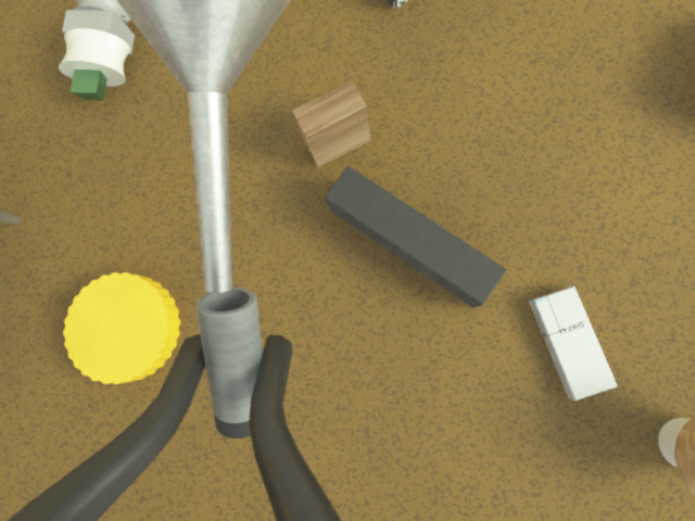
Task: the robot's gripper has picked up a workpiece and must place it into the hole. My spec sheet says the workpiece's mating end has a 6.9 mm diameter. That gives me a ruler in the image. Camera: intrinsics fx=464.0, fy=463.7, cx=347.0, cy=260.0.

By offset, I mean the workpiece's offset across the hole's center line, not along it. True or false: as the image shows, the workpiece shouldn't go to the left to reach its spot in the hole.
True
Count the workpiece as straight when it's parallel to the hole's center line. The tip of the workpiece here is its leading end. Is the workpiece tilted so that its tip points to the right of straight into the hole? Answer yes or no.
no
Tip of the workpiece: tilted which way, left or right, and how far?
4° to the left
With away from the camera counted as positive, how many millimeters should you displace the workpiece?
-0.9 mm
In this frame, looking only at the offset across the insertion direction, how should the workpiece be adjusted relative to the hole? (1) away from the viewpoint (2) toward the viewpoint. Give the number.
2
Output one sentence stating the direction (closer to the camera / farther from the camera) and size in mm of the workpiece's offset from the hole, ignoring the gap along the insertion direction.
The workpiece is 0.9 mm farther from the camera.
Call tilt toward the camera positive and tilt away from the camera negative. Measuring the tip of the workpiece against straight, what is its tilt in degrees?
+5°
